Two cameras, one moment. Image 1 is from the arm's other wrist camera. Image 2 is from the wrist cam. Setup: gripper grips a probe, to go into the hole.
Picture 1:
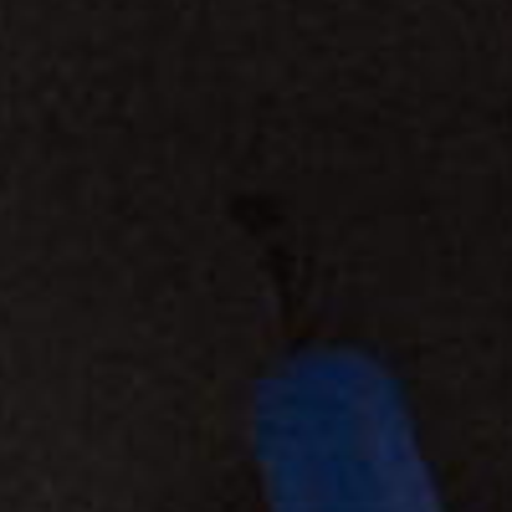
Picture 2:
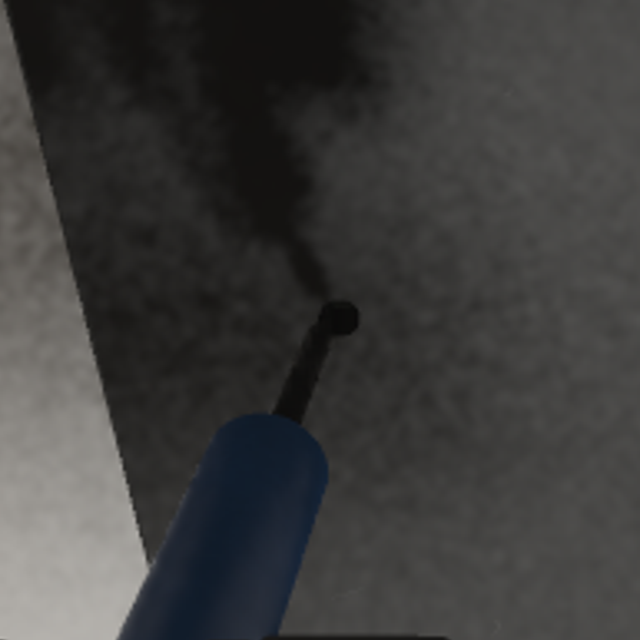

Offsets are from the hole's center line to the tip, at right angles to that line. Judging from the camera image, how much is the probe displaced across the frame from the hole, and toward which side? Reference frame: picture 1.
1 mm toward the right
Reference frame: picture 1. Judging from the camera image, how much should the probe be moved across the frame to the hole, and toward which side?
1 mm toward the left
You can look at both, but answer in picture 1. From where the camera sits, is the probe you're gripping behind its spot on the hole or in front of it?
Behind
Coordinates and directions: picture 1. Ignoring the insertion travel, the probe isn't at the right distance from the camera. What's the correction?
Bring it closer to the camera.
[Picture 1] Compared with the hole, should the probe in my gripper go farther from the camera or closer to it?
It should go closer to the camera.
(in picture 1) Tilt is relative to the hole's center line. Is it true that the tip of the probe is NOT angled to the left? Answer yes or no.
no
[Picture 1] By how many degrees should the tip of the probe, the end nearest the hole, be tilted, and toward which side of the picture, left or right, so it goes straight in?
7° to the right
